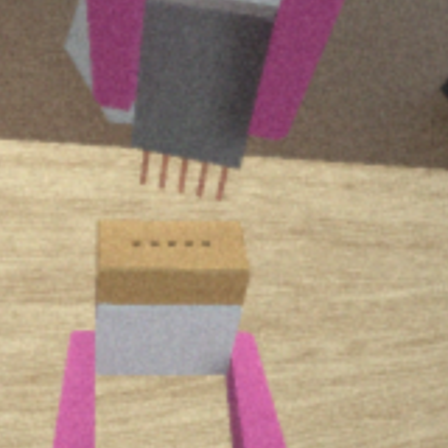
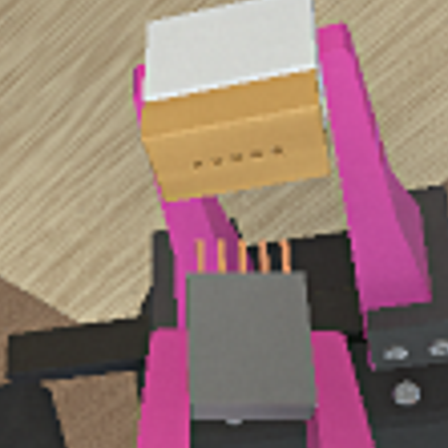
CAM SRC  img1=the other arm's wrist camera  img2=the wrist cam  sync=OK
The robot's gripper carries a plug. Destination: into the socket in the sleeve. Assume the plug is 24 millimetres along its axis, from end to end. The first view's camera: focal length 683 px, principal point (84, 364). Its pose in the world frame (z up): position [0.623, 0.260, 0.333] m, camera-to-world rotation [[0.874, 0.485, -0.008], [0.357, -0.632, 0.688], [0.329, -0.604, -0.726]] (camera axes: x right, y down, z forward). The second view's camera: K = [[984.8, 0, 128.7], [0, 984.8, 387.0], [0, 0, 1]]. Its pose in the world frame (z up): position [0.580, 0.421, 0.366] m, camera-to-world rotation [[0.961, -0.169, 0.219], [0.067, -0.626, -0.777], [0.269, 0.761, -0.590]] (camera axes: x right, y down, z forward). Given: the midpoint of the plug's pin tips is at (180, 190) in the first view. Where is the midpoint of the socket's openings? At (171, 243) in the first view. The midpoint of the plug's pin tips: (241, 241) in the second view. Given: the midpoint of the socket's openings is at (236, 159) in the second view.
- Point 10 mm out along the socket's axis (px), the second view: (237, 218)
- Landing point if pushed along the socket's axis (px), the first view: (172, 256)
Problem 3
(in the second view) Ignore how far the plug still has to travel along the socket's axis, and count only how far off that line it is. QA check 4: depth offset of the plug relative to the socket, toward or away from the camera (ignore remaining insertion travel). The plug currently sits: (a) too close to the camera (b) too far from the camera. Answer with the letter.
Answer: b
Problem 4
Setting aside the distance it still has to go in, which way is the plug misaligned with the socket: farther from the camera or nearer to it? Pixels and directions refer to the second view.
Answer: Farther
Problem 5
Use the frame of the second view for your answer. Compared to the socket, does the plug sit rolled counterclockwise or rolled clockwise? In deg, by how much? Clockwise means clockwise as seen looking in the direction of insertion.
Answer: 16 degrees clockwise
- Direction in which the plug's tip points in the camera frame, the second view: [0.01, -0.85, 0.52]
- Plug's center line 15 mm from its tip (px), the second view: (247, 344)
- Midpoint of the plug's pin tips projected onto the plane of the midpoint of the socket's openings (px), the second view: (240, 175)
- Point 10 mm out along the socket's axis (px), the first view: (178, 185)
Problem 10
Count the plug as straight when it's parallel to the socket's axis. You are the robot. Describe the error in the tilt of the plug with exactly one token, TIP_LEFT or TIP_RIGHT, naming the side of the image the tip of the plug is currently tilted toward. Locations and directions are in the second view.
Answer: TIP_LEFT
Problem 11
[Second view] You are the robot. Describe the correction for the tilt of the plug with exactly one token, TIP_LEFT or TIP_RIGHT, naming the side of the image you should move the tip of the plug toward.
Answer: TIP_RIGHT
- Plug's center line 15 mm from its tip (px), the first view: (198, 82)
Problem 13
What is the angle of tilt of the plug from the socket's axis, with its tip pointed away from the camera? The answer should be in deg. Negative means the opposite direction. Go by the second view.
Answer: -2
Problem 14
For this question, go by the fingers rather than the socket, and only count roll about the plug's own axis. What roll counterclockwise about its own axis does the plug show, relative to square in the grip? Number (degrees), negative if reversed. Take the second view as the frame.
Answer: 0
